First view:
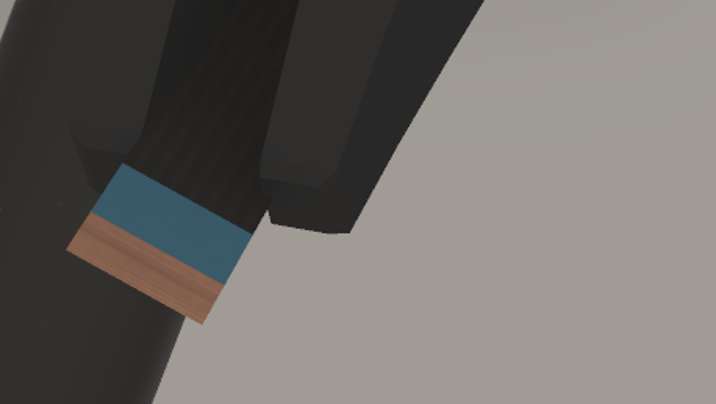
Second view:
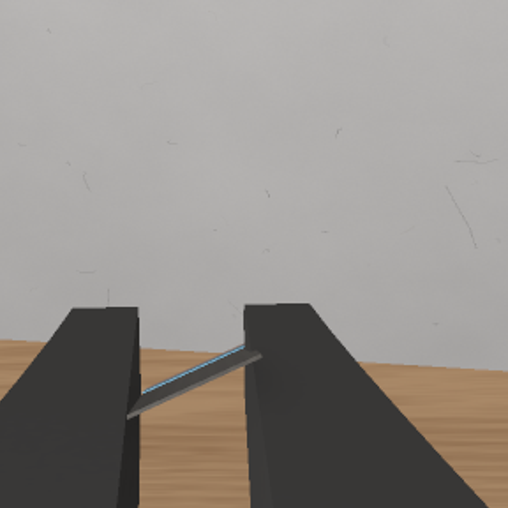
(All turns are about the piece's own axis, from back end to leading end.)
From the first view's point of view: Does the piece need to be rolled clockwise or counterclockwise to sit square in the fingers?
Counterclockwise

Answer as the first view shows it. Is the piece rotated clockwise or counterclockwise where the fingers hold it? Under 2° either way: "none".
Clockwise

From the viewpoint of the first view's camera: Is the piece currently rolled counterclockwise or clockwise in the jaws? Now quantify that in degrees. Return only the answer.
23° clockwise
